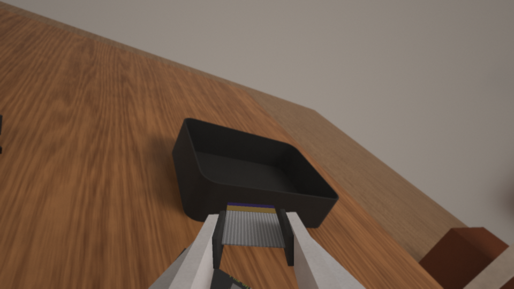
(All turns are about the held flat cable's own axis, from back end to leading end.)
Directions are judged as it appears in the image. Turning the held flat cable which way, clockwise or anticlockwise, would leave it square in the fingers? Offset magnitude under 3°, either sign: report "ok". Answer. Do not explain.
Anticlockwise
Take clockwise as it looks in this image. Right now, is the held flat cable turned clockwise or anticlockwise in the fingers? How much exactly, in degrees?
6° clockwise
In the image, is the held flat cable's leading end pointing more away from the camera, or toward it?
Away
